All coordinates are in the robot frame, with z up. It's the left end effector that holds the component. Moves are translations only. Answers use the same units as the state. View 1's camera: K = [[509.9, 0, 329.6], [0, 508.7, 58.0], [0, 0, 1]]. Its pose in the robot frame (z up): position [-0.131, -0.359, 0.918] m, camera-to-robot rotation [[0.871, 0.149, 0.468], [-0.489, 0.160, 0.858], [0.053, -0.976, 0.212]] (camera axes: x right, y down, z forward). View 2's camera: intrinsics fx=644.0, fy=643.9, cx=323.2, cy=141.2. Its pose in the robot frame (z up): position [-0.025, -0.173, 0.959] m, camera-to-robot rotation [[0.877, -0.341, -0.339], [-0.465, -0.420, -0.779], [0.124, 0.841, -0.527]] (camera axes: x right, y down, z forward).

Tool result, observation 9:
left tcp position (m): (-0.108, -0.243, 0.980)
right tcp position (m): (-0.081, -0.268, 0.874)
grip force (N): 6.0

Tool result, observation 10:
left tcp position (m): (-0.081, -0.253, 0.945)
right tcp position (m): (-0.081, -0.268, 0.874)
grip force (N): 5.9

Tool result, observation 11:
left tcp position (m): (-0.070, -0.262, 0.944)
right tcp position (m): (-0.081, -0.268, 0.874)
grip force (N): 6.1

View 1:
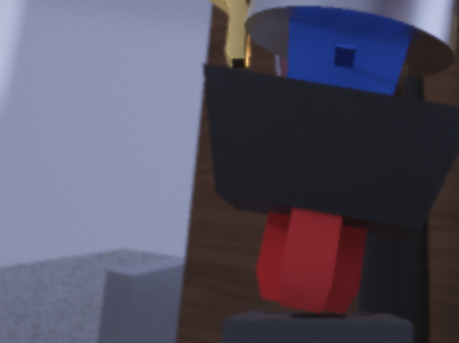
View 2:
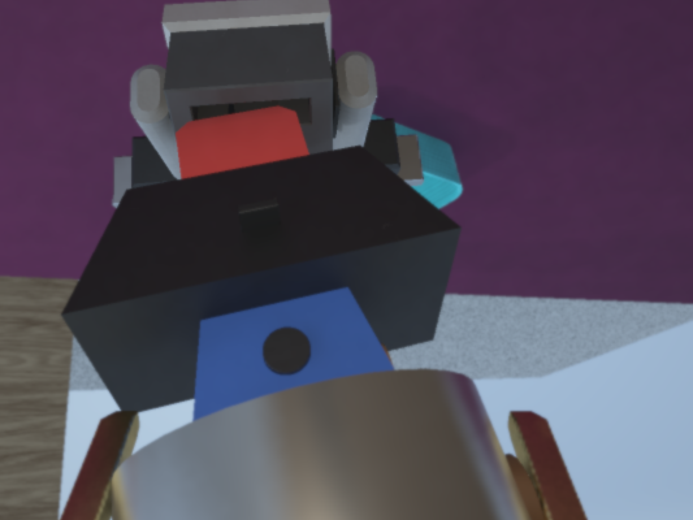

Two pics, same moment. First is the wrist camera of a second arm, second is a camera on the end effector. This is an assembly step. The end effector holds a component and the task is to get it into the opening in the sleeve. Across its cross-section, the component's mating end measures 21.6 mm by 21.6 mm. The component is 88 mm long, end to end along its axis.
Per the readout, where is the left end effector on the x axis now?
-0.070
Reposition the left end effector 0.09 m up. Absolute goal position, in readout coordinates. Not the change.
(-0.070, -0.262, 1.034)
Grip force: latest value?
6.1 N
